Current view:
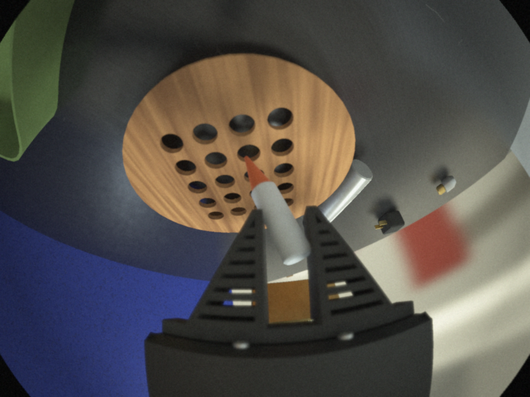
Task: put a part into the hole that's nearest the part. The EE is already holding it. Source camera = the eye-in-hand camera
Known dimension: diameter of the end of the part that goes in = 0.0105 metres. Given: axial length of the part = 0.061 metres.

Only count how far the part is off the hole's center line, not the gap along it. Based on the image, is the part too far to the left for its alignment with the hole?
Yes
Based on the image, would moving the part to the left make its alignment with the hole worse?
Yes
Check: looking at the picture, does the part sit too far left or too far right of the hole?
Too far left
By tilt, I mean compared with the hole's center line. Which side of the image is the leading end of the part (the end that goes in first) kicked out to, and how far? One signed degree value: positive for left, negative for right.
15°
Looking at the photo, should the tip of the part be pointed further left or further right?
It should be pointed further right.
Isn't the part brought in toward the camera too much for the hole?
No
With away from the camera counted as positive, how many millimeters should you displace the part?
-2 mm
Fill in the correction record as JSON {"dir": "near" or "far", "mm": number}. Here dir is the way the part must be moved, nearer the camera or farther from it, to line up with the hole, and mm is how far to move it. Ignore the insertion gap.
{"dir": "near", "mm": 2}
